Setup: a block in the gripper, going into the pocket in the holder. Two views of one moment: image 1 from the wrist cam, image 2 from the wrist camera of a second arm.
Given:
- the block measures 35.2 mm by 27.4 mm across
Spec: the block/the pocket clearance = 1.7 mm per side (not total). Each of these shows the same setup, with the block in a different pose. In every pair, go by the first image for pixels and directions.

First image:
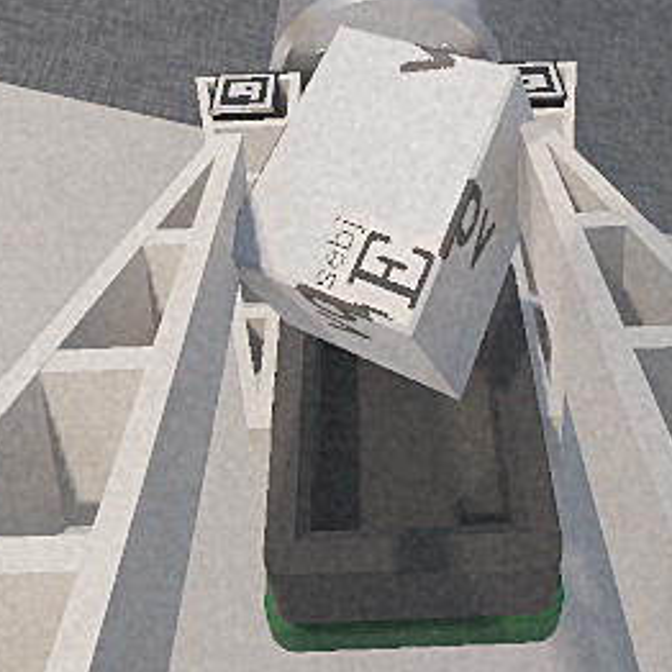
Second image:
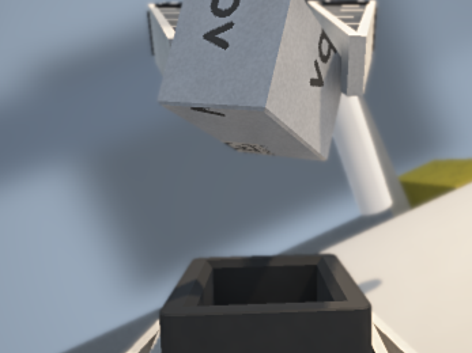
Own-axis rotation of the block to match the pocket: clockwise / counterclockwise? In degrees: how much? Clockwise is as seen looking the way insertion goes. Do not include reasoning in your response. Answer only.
Counterclockwise, 29 degrees

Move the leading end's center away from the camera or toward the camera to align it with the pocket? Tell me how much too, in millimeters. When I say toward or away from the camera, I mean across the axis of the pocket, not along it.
Toward, 3 mm

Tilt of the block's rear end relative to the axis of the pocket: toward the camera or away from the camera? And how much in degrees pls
Toward, 14 degrees

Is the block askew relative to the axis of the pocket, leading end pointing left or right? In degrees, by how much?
Right, 14 degrees

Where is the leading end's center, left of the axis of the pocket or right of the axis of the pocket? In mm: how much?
Right, 3 mm

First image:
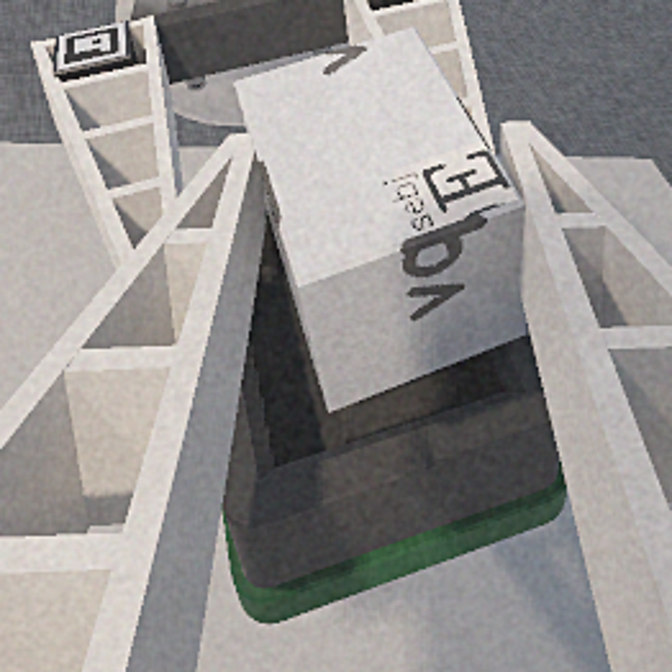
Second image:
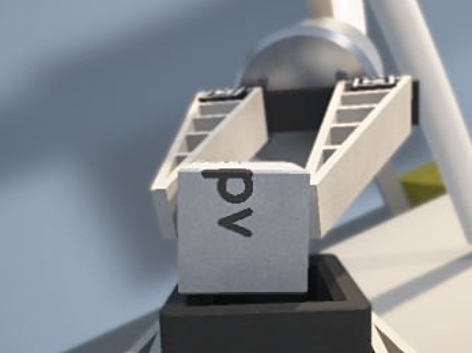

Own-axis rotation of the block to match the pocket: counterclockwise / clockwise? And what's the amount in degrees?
Clockwise, 2 degrees

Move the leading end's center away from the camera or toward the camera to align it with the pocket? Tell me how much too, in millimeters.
Toward, 2 mm

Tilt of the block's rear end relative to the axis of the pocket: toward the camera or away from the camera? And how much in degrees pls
Away, 1 degree

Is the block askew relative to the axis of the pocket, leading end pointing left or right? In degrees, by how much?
Right, 3 degrees

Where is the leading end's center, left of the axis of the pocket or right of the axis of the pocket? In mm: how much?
Right, 5 mm
